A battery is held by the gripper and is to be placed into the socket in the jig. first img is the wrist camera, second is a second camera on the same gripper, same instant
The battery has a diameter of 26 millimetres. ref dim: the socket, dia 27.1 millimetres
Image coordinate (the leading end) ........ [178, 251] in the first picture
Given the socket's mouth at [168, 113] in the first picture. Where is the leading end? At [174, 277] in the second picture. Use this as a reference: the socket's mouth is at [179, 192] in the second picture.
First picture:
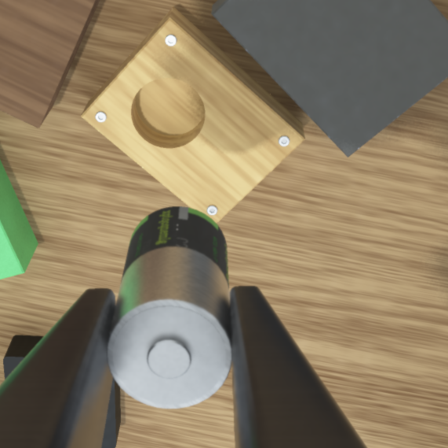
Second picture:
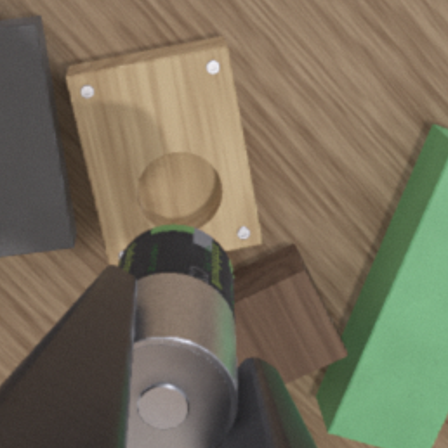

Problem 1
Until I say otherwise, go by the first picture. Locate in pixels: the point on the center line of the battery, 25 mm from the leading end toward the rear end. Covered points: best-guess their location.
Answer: [174, 297]
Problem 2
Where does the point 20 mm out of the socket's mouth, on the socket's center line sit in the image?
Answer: [163, 134]
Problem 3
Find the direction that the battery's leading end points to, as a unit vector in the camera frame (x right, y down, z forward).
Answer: [0.02, -0.33, 0.94]
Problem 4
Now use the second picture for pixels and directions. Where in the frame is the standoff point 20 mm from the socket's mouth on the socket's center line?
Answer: [182, 214]
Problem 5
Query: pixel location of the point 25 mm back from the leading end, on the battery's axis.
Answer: [169, 332]
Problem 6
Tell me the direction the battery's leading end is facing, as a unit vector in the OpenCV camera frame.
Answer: [0.02, -0.33, 0.94]
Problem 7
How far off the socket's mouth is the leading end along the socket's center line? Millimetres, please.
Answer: 89.3 mm
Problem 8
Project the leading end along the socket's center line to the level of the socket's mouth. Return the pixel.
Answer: [165, 160]
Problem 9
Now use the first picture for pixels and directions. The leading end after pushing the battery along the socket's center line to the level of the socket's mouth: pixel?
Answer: [195, 129]
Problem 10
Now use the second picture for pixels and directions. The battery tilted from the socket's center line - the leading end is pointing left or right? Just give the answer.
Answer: right
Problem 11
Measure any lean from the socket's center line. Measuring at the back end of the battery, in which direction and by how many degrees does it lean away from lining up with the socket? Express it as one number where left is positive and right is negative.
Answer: +4.3°
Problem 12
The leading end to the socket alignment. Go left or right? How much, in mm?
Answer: 3.5 mm right
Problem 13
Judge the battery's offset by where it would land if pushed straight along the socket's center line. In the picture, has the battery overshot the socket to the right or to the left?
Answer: It has overshot to the left.
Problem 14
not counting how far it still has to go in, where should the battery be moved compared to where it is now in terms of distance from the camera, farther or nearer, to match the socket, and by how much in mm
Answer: farther, 11.0 mm
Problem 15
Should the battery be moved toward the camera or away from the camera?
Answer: away from the camera
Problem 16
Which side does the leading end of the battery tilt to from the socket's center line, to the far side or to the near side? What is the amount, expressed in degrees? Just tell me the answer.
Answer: 1.8° to the near side
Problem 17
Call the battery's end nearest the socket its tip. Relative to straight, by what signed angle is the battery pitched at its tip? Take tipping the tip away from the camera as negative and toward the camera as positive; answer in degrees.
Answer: +1.8°
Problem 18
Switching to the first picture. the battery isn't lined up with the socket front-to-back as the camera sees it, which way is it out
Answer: back, away from the camera
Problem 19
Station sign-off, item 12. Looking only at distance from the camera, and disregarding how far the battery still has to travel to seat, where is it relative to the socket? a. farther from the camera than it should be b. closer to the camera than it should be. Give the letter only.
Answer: a
